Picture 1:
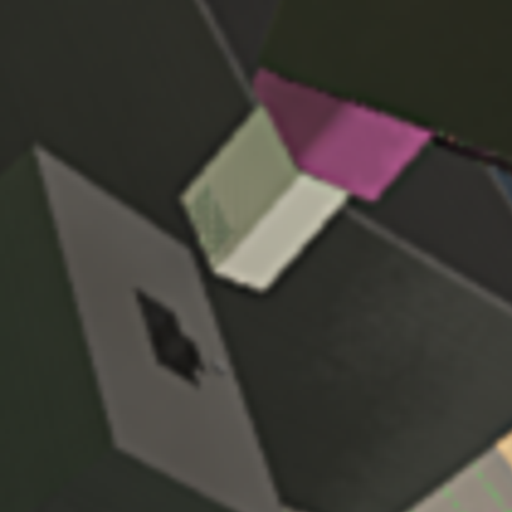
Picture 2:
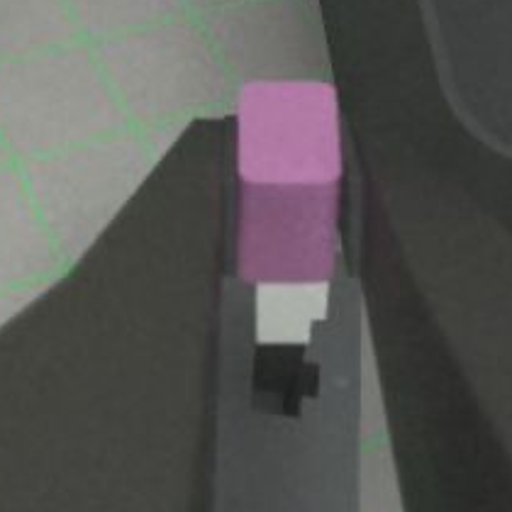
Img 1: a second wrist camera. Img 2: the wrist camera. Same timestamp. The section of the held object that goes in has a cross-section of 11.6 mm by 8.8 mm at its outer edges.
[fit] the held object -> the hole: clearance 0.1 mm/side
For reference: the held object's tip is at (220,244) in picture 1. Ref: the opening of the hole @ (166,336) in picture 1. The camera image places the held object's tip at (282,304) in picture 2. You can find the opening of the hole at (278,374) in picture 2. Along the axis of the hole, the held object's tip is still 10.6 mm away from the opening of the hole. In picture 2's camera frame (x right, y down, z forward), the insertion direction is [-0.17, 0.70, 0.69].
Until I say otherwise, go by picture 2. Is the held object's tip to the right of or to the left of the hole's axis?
left

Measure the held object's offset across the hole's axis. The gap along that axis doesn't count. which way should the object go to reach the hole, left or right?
right

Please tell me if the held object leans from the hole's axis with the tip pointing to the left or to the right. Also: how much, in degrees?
right, 10°

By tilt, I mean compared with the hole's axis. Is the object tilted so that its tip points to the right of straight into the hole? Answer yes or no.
yes

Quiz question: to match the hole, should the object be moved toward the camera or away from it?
Toward it

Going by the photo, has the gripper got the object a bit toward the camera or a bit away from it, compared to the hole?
A bit away from the camera, 3.3 mm.
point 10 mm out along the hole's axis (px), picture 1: (236,279)
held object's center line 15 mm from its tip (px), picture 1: (310,142)
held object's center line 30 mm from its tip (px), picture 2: (287,152)
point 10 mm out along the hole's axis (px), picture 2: (292,334)
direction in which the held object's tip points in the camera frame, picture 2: [0.00, 0.73, 0.68]
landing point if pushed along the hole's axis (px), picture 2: (267,347)
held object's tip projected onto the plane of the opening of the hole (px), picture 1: (147,305)
